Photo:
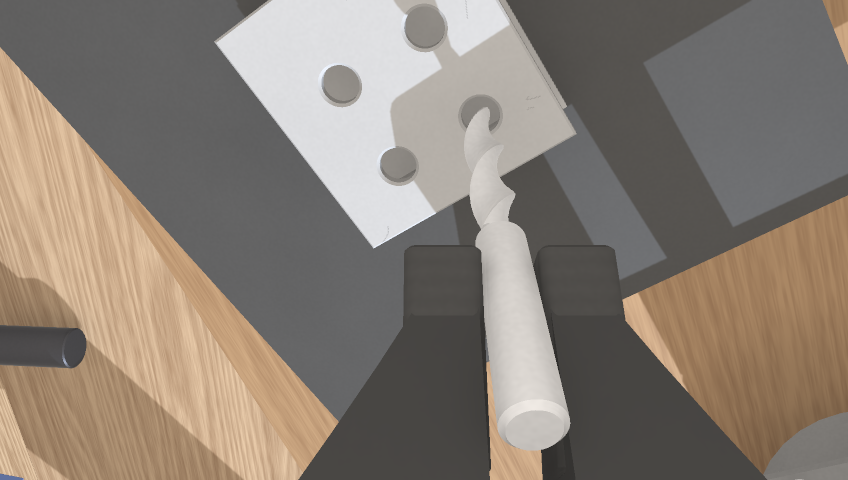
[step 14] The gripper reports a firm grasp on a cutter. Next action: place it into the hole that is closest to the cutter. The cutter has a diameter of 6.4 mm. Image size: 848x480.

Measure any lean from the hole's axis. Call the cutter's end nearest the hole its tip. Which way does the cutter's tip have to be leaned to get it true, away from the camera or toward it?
Away

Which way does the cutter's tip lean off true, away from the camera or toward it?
Toward

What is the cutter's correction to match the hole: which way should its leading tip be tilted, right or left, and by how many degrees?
Right, 5 degrees

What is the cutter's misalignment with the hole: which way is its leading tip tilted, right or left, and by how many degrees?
Left, 5 degrees
